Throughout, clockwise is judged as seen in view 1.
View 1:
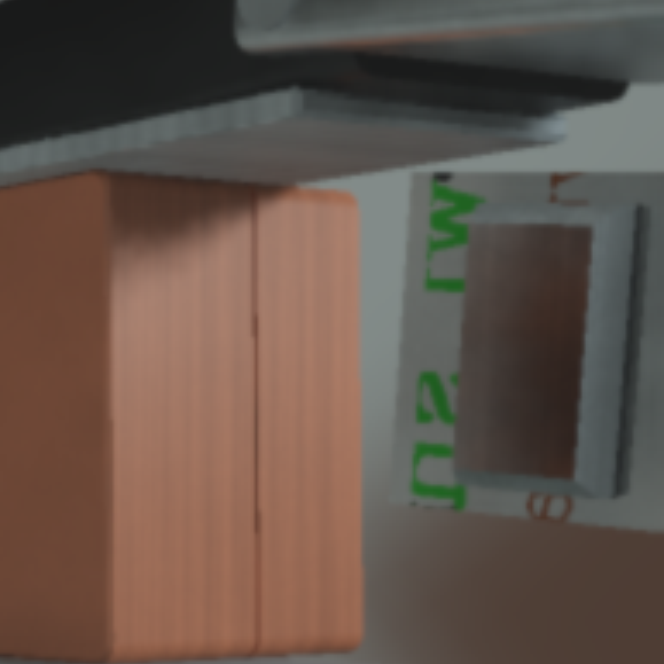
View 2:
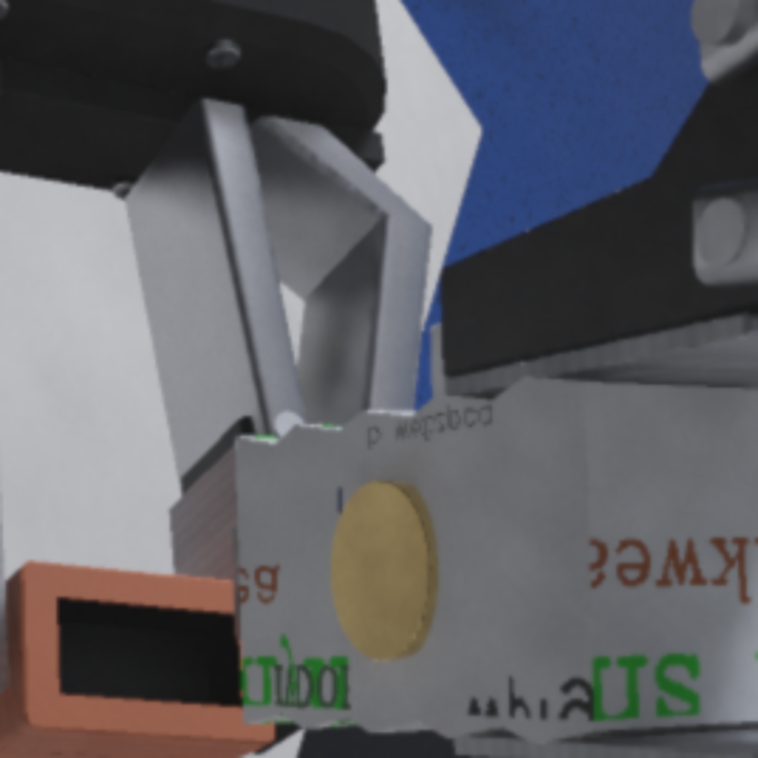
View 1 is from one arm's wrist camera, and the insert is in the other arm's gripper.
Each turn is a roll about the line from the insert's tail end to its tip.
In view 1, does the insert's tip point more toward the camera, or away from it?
toward
